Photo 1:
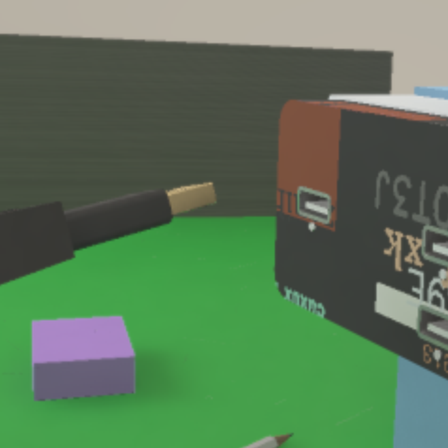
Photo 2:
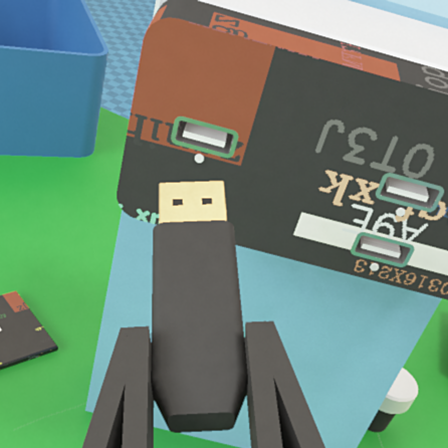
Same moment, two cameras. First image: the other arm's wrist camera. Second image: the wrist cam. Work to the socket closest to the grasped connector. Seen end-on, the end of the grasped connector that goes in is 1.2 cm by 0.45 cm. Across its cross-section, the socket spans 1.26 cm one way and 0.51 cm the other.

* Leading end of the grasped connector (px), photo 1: (199, 194)
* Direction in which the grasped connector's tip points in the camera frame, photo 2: [-0.06, -0.75, 0.66]
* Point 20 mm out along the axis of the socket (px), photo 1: (239, 210)
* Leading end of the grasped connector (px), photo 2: (191, 190)
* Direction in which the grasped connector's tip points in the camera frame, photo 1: [0.68, -0.22, 0.70]
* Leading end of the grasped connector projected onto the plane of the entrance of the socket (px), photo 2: (210, 120)

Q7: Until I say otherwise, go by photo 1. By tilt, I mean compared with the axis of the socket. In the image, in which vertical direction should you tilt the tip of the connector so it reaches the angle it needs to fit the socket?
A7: Down
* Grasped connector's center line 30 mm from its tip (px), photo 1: (76, 228)

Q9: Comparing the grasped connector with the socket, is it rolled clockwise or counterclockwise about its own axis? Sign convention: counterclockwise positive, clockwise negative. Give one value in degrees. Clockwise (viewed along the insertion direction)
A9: 13

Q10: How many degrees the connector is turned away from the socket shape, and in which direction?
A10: 13° counterclockwise

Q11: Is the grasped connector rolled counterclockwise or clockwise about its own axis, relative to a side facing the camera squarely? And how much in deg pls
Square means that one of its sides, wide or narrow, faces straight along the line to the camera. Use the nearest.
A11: Clockwise, 4 degrees
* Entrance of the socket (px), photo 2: (204, 137)

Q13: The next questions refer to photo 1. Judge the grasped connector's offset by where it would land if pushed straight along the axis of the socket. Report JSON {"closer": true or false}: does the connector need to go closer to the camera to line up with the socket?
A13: {"closer": false}
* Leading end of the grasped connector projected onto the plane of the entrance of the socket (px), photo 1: (315, 187)

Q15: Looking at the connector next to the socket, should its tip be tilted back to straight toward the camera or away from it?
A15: Its tip should be tilted back toward the camera.
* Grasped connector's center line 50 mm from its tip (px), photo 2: (201, 421)
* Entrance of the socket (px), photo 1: (313, 204)
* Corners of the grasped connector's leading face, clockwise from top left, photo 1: (181, 187), (212, 182), (217, 202), (186, 206)
